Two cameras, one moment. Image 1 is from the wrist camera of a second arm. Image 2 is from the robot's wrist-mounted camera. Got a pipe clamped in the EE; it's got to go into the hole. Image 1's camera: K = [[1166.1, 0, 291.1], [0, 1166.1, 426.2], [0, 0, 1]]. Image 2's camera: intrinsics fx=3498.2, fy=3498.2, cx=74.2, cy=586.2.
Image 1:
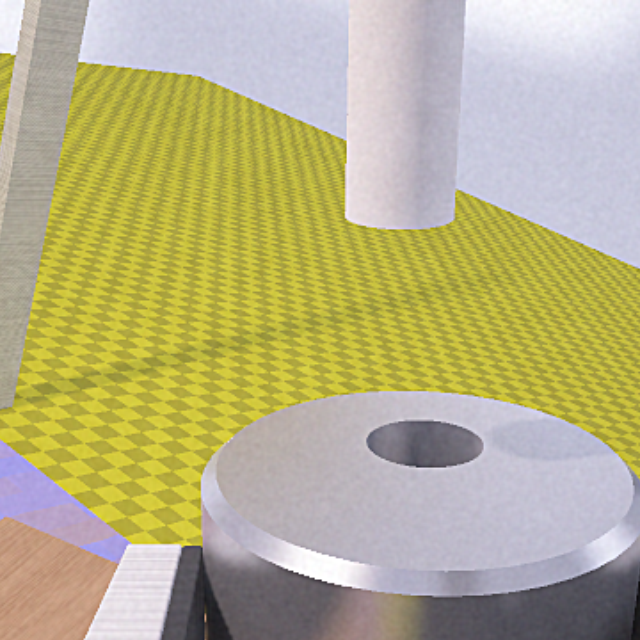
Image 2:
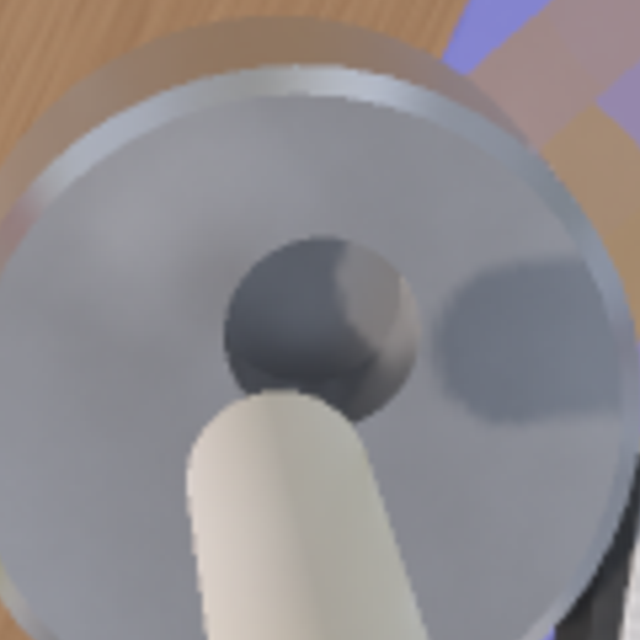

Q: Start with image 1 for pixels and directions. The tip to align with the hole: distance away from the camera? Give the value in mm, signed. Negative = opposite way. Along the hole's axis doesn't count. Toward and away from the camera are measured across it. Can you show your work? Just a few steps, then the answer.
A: Image 1: tip at (399, 216), hole at (424, 442)
Image 2: tip at (278, 480), hole at (322, 334)
Let g be the gap along the axis, d the offset away from image 1's camera, and s the offset to the right in image 1
s ≈ -3.9 mm
In image 1 it looks 23.6 mm out along the axis: 0.91 g + 0.41 d + 0.01 s = 23.6
In image 2 it looks 7.8 mm out along the axis: 0.23 g - 0.82 d + 0.52 s = 7.8
Solving: g = 27.9 mm, d = -4.2 mm
Final answer: 4.2
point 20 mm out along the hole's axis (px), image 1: (432, 277)
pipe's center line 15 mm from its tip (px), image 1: (404, 68)
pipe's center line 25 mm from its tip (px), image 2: (305, 598)
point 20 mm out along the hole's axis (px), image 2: (344, 403)
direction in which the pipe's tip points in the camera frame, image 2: [-0.01, -0.29, 0.96]
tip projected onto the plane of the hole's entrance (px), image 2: (254, 376)
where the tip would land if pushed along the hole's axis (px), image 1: (390, 455)

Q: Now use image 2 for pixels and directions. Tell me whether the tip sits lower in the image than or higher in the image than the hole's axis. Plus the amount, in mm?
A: lower, 3.0 mm

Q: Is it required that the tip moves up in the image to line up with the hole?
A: yes

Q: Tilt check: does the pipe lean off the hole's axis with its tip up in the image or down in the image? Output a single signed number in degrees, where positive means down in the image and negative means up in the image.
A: 0

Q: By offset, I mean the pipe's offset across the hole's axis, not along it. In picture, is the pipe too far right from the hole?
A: No

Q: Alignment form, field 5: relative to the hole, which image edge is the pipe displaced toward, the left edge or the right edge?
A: Left edge
